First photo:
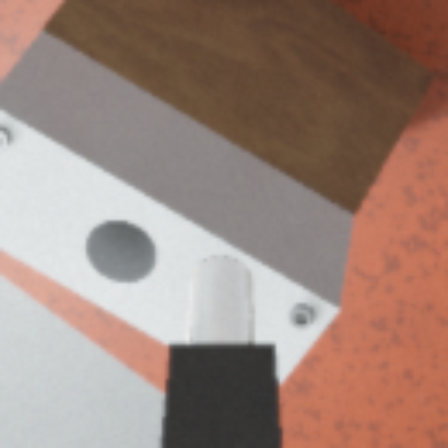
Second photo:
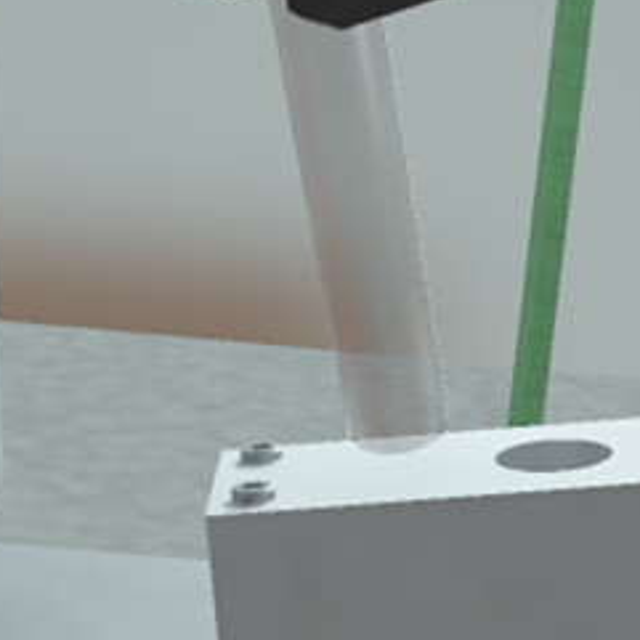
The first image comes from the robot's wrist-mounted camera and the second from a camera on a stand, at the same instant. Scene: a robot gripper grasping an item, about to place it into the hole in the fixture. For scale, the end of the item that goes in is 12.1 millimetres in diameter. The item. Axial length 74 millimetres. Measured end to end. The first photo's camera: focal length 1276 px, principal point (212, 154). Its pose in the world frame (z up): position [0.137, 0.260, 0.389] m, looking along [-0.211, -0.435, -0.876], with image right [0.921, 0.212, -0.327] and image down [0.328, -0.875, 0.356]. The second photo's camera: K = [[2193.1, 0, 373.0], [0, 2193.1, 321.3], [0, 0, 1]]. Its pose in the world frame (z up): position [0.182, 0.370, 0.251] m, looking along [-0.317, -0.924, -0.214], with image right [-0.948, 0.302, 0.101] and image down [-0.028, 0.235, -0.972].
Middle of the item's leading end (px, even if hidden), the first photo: (221, 281)
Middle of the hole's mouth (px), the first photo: (121, 252)
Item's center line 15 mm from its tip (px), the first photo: (221, 317)
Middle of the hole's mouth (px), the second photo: (553, 455)
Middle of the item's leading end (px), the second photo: (399, 433)
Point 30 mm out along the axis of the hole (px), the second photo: (537, 219)
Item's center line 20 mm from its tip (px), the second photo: (373, 280)
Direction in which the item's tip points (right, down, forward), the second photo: [0.16, 0.91, 0.39]
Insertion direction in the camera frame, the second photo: [0.08, 0.97, 0.21]
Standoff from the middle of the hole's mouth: 7 mm
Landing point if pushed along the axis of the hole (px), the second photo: (404, 492)
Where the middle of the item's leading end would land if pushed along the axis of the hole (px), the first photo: (228, 261)
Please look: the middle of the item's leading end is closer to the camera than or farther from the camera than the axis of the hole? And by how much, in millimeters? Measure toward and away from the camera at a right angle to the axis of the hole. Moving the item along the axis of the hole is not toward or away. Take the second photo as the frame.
11 mm closer
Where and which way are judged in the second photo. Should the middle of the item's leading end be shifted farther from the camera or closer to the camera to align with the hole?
Farther
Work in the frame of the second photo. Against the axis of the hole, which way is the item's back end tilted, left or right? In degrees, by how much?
4° left
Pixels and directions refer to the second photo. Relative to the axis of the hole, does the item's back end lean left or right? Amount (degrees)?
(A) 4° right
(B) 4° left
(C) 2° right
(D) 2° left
B
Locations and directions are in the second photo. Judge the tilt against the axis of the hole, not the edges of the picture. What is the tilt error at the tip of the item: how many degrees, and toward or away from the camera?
11° away from the camera
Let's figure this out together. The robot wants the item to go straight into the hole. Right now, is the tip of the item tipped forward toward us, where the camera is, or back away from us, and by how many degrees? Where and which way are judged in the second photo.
Back away from us, 11 degrees.
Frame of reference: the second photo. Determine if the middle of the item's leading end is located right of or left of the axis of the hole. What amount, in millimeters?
19 mm left
